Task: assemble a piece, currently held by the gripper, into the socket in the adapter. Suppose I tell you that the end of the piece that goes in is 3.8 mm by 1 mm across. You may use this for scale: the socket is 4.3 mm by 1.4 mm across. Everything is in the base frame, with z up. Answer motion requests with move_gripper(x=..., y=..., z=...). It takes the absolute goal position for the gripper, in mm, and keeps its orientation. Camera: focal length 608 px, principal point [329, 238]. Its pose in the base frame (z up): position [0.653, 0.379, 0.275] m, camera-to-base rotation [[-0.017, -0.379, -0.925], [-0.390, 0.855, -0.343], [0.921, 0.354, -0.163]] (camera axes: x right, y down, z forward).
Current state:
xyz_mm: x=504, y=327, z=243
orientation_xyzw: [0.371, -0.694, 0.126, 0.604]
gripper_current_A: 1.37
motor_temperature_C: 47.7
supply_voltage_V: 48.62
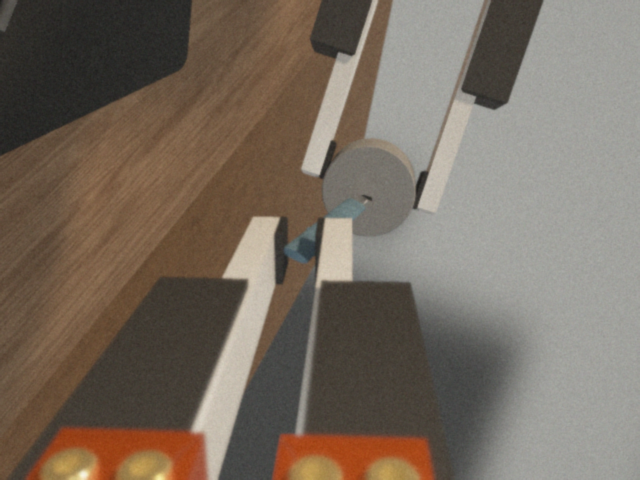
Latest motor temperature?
47.7 C
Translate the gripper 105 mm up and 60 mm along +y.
move_gripper(x=504, y=387, z=348)
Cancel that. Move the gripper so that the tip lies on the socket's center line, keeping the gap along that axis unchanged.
move_gripper(x=504, y=327, z=244)
